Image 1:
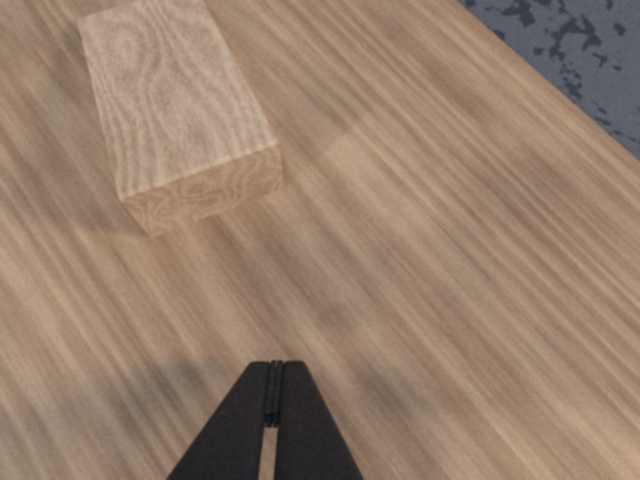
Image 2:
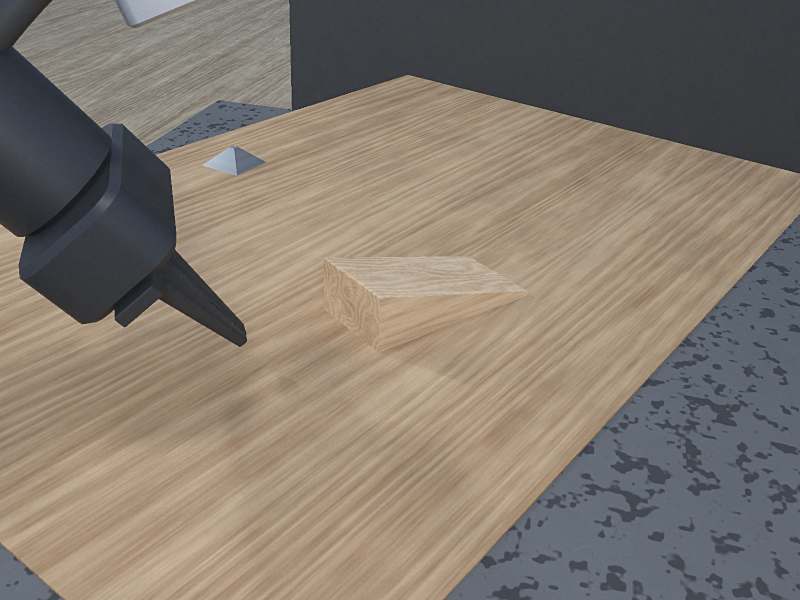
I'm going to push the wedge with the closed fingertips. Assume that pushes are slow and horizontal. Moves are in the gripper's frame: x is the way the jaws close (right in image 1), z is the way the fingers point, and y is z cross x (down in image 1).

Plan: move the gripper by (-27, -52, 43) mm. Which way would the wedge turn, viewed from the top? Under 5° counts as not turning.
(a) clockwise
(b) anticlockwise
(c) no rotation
c
